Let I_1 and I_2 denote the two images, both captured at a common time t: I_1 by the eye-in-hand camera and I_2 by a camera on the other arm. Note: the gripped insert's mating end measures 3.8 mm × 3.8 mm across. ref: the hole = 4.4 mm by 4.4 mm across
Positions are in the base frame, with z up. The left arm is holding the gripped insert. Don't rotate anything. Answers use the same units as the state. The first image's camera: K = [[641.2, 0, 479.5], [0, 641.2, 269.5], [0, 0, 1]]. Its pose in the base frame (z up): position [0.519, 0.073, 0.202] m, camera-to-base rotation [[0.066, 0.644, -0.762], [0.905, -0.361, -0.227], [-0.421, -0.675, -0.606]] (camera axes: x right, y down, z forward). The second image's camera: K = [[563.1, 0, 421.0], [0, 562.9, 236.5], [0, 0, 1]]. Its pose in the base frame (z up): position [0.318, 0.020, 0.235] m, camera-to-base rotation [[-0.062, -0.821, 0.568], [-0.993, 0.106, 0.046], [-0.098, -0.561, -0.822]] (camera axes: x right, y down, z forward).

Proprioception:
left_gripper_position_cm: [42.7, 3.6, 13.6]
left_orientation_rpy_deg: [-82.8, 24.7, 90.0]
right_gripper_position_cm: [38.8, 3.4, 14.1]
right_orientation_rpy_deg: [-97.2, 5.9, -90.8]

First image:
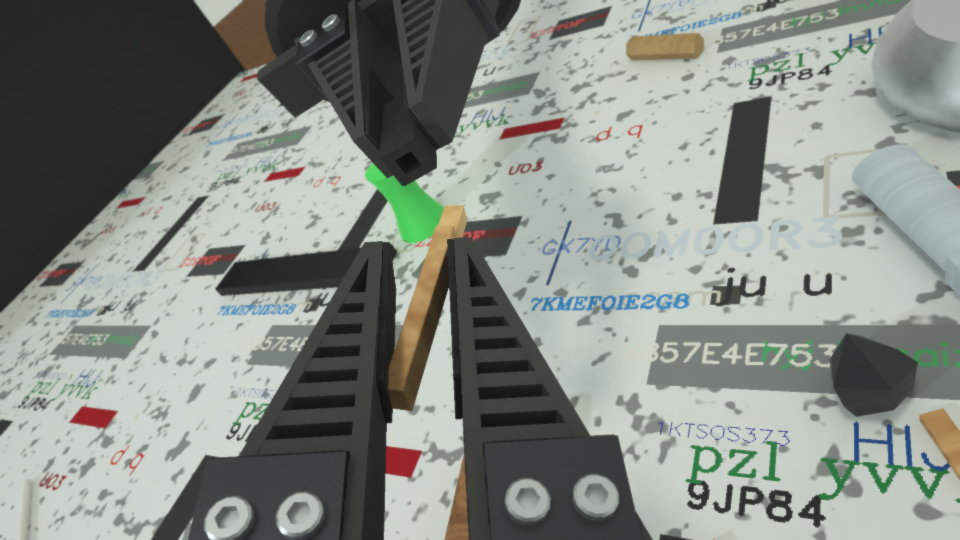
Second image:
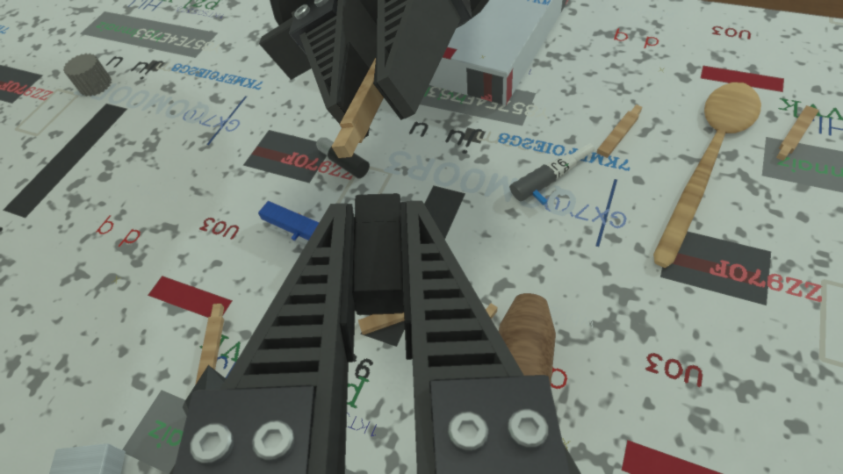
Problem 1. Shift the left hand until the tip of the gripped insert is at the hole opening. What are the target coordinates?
[40.6, 2.7, 13.9]
